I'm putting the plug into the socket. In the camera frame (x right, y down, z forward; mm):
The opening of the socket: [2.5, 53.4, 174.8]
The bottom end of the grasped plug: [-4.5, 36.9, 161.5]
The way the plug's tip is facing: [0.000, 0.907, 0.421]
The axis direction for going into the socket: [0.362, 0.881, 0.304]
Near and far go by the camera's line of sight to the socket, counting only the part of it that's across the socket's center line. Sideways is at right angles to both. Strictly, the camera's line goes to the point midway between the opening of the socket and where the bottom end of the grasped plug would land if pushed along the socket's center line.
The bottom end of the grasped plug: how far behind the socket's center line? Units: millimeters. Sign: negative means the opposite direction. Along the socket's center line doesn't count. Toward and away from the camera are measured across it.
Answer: -7.1

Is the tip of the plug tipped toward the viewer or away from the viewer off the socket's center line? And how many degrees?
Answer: away, 11 degrees

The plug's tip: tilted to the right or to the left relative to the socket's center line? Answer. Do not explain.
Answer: left
